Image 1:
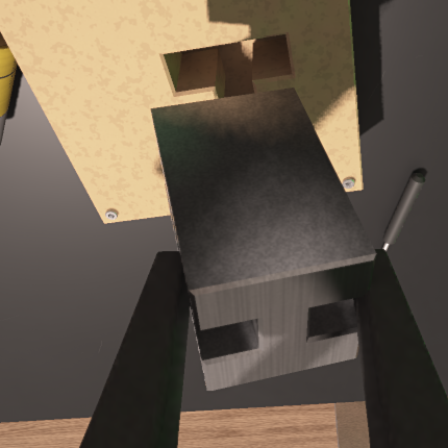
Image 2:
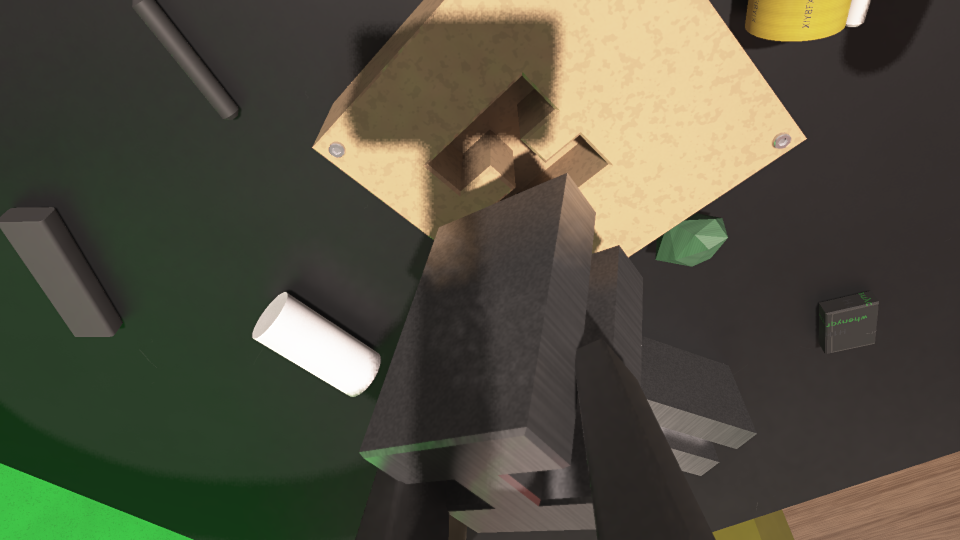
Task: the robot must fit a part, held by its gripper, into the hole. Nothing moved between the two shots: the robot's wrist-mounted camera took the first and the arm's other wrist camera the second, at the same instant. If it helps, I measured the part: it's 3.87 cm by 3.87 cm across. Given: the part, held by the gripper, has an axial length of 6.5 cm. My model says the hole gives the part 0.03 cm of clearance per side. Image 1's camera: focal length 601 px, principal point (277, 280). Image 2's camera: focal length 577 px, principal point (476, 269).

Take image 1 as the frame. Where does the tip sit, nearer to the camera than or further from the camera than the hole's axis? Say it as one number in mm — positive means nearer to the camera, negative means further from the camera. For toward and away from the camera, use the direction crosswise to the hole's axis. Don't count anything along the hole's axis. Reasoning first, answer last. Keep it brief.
Image 1: tip at (227, 154), hole at (236, 99)
Image 2: tip at (540, 250), hole at (518, 165)
Let g be the gap along the axis, d the offset away from image 1's camera, and s the offset to the right in image 1
s ≈ -1.9 mm
In image 1 it looks 15.4 mm out along the axis: 0.55 g + 0.83 d + 0.01 s = 15.4
In image 2 it looks 22.3 mm out along the axis: 0.5 g - 0.8 d + 0.34 s = 22.3
Solving: g = 36.7 mm, d = -5.7 mm
Answer: +5.7

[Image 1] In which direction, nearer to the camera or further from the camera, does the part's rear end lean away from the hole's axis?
Nearer

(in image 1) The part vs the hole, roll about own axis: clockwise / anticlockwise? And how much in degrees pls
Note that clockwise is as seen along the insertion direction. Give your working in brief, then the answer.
Across its tip, its midline runs from (164, 164) to (288, 144)
Matched to the hole, that would run from (166, 172) to (288, 136)
So it's rolled about 9° clockwise
Answer: Clockwise, 9°

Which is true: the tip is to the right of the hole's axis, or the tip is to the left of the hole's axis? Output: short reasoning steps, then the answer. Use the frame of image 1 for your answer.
Tip at (227, 154), hole at (236, 99)
Gap along the axis ≈ 36.6 mm
Pushed straight in, it lands at (231, 84)
Its miss has a component of 5.8 px to the left
Scale that way ≈ 3.01 px/mm
Offset = 5.8 / 3.01 = 1.9 mm
Answer: Left

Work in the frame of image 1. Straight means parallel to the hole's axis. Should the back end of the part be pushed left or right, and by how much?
Left, 14°

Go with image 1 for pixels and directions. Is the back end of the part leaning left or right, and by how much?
Right, 14°
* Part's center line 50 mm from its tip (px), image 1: (269, 282)
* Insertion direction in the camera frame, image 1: [-0.01, -0.77, 0.64]
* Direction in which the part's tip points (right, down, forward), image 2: [0.20, -0.73, 0.65]
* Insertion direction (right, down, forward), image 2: [0.01, -0.64, 0.76]
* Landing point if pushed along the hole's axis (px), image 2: (532, 177)
